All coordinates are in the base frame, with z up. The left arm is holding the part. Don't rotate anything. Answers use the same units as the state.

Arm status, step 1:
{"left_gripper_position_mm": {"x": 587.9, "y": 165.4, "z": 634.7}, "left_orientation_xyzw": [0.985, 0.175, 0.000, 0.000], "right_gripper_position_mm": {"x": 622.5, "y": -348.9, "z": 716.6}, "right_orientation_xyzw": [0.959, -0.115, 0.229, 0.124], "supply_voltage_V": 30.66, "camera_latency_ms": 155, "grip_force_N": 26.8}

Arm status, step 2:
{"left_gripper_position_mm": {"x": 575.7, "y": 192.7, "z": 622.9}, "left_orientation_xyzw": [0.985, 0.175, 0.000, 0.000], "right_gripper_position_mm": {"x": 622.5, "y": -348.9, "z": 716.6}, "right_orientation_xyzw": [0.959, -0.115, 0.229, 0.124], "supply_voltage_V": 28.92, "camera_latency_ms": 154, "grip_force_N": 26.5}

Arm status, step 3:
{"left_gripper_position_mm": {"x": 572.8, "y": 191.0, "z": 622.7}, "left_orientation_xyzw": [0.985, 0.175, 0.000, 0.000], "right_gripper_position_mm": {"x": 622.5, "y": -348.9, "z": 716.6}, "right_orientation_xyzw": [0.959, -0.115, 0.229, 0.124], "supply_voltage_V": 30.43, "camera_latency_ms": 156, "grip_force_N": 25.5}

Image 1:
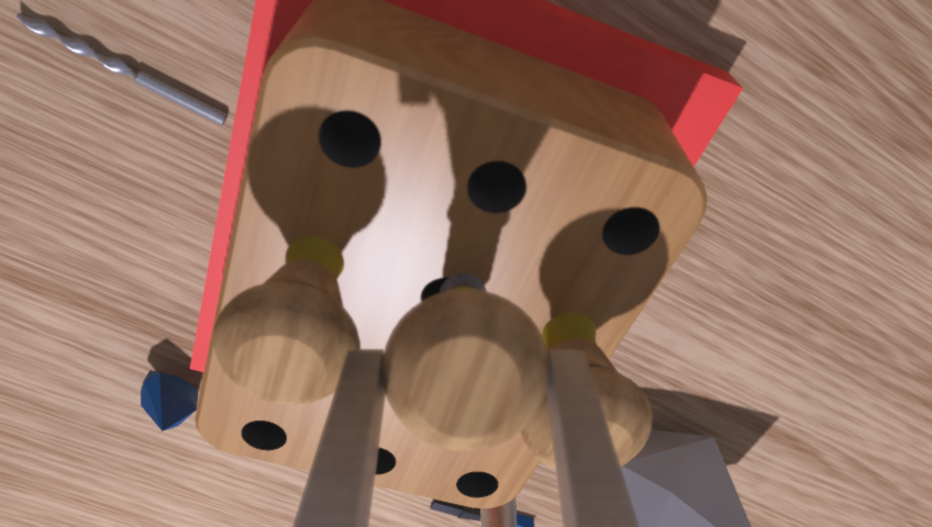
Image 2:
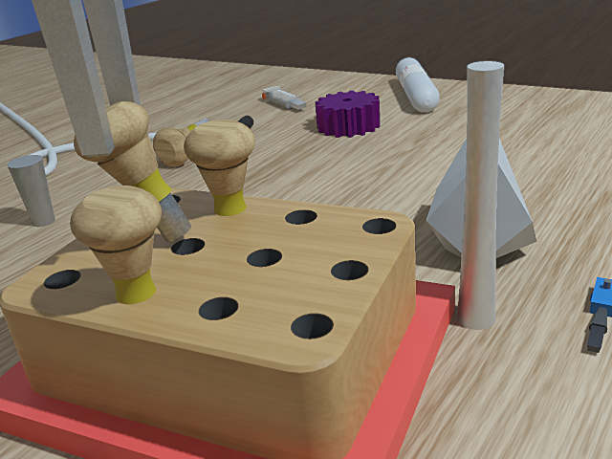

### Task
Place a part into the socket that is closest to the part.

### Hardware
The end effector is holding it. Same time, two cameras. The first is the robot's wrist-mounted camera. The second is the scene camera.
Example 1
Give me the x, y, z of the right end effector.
{"x": 622.5, "y": -348.9, "z": 716.6}
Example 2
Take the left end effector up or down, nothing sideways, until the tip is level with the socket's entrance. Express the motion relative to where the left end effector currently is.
{"x": 0.0, "y": 0.0, "z": -3.7}
